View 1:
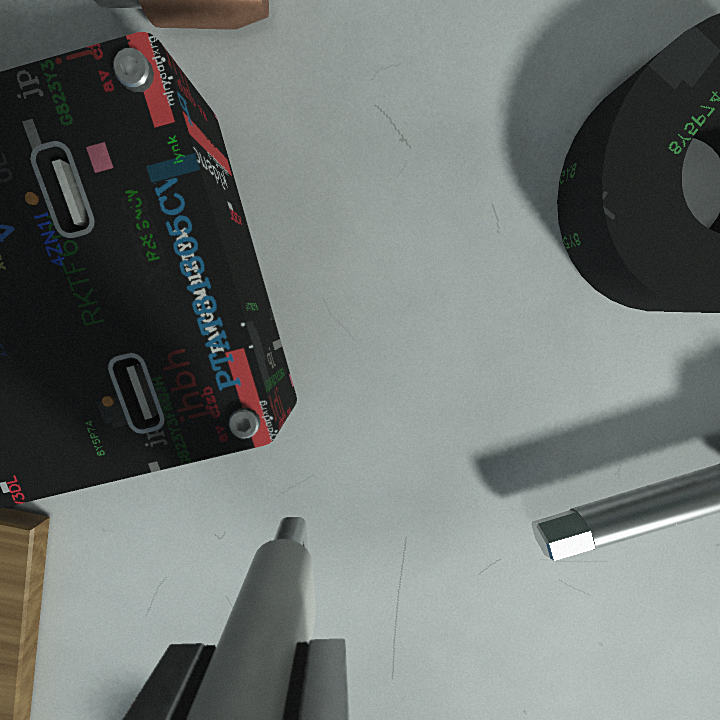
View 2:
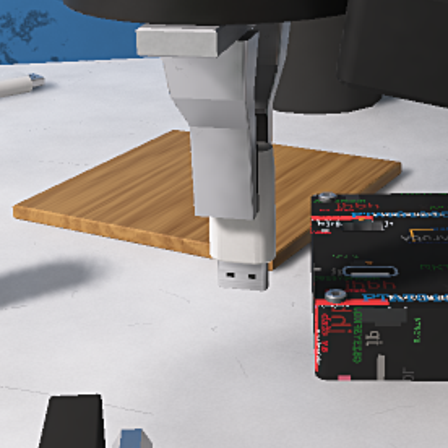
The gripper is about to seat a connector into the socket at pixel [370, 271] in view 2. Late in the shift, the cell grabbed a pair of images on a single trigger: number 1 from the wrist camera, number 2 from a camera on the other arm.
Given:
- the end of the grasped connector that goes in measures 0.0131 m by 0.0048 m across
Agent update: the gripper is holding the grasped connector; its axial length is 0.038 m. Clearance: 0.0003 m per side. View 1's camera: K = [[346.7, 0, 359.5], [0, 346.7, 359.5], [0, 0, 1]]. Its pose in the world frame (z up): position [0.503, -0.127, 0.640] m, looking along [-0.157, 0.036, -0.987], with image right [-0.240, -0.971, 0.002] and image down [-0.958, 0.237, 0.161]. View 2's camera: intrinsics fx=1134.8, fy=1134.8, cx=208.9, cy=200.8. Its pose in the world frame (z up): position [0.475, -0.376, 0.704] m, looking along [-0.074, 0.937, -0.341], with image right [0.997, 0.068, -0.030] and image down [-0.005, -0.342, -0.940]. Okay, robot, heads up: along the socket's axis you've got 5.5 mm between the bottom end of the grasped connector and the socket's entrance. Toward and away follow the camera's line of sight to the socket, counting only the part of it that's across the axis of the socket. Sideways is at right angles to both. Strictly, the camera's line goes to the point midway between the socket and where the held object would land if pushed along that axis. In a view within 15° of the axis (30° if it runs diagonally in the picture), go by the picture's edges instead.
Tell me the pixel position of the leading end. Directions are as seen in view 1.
[295, 548]

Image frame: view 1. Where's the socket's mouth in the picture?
[136, 394]

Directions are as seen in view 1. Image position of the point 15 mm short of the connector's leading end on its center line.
[275, 621]

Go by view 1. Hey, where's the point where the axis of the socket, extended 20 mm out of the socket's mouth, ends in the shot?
[40, 433]

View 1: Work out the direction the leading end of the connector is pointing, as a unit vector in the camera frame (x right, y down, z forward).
[0.00, -0.16, 0.99]

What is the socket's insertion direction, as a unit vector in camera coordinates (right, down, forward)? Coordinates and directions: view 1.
[0.00, -0.16, 0.99]

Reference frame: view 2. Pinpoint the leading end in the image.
[243, 286]

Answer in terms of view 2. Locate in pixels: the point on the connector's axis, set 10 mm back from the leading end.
[242, 250]

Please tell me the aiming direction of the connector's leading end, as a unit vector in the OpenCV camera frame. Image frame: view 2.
[0.03, 0.94, 0.34]

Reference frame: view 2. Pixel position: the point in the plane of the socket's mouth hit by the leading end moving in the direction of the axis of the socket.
[244, 305]

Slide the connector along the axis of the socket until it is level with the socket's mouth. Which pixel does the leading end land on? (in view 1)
[300, 529]

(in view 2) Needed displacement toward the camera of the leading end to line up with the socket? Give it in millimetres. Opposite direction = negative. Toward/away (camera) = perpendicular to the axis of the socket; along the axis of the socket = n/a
-22.8

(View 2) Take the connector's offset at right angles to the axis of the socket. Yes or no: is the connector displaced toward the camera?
Yes

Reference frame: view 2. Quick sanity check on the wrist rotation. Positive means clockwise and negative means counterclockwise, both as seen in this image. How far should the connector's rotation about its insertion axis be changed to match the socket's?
-12°

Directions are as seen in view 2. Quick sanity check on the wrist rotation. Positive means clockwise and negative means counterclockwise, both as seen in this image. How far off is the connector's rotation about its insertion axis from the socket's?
12°

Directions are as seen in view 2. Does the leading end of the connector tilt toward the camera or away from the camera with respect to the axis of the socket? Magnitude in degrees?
0°

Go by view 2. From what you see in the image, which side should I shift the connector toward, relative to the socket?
The right

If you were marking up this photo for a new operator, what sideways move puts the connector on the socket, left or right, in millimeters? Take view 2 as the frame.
Right, 34.0 mm
